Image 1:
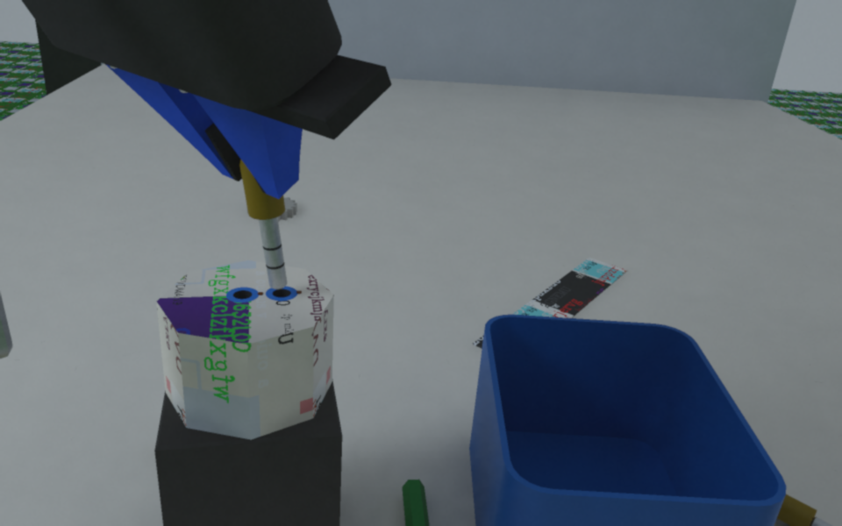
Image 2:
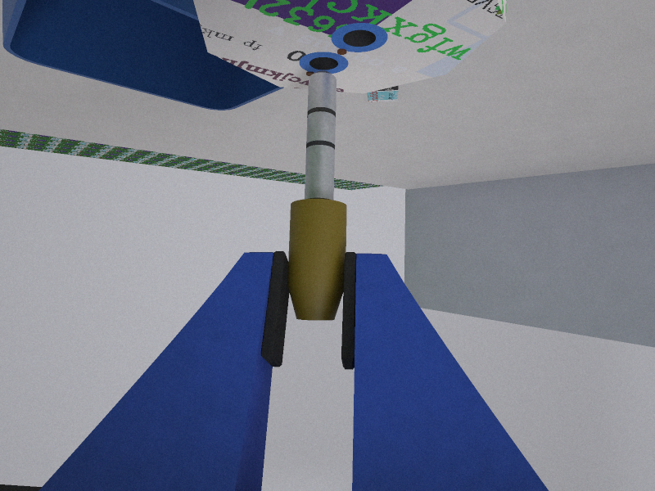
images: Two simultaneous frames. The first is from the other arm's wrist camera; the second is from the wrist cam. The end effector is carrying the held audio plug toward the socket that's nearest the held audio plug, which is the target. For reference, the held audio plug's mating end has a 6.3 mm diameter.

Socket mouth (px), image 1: (281, 293)
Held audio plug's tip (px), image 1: (278, 285)
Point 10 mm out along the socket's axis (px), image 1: (281, 268)
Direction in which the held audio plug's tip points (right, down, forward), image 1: [0.02, 0.84, 0.54]
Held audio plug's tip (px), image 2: (322, 76)
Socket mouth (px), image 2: (323, 63)
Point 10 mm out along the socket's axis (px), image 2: (323, 107)
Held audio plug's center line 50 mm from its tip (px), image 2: (316, 298)
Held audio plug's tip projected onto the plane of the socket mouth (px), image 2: (322, 60)
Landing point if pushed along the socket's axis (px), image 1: (278, 294)
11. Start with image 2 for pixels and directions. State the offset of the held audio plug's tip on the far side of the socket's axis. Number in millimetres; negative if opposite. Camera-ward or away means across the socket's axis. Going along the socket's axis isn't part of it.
-1.3
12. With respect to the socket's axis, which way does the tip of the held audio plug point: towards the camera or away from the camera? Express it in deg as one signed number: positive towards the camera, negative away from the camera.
-9
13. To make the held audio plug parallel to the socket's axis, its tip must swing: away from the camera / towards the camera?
Towards
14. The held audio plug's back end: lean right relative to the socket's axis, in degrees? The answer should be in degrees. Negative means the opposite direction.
-1
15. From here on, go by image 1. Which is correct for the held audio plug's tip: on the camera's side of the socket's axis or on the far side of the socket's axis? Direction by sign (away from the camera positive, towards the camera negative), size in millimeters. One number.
-0.9
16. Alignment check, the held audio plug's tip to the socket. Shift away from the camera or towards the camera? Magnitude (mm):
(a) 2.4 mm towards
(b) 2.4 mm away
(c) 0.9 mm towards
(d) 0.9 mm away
d
